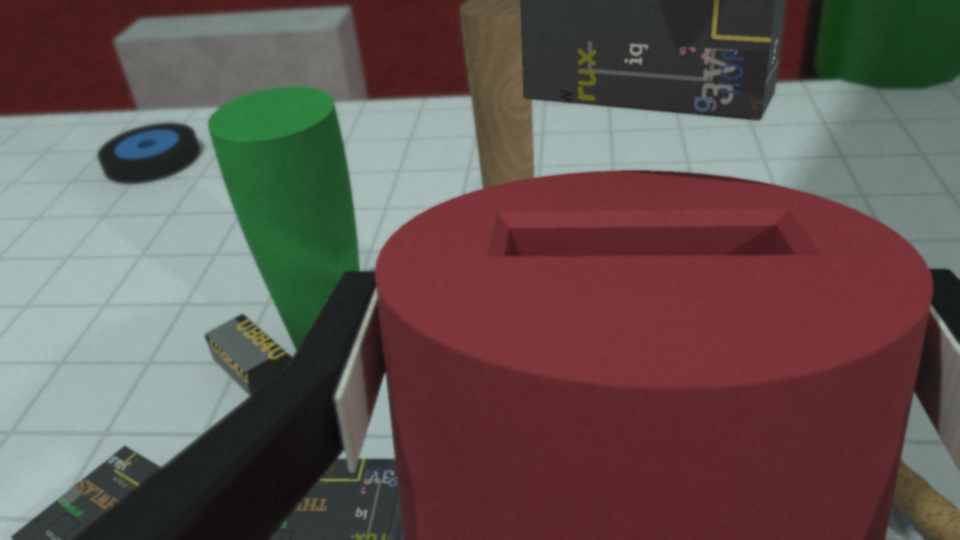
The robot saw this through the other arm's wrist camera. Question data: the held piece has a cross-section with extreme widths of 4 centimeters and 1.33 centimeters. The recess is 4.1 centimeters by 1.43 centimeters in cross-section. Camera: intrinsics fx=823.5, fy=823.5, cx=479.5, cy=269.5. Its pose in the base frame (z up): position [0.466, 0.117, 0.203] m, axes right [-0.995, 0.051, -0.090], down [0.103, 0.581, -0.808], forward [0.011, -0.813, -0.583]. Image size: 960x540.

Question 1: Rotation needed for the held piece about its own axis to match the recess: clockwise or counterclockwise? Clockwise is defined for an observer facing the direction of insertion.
Counterclockwise
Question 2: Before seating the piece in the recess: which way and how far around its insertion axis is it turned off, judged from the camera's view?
clockwise 20°
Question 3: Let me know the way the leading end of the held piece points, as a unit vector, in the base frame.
[0.04, 0.10, -0.99]
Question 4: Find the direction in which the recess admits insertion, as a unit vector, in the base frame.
[0.05, 0.21, -0.98]
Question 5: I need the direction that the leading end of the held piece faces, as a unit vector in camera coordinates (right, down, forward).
[0.06, 0.87, 0.50]
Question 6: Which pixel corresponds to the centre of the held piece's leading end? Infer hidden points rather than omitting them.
[646, 97]
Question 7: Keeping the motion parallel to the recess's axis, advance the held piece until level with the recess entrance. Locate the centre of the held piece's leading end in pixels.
[643, 173]
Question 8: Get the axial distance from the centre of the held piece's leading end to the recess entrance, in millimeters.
13
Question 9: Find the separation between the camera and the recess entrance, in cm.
12.3 cm
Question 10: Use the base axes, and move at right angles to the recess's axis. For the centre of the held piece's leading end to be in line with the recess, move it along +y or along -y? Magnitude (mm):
27 mm +y
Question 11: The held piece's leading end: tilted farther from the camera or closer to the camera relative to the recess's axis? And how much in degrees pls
6° farther
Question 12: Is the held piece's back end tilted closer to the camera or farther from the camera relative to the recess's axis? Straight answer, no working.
Closer
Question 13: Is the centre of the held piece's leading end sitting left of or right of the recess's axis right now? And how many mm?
1 mm left
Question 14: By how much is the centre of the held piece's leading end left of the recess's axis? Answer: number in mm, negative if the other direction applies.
1
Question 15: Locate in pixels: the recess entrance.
[645, 231]
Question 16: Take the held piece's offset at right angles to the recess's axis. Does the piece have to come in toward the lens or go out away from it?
in
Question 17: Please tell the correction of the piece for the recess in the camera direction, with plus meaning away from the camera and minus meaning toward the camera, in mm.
-28 mm
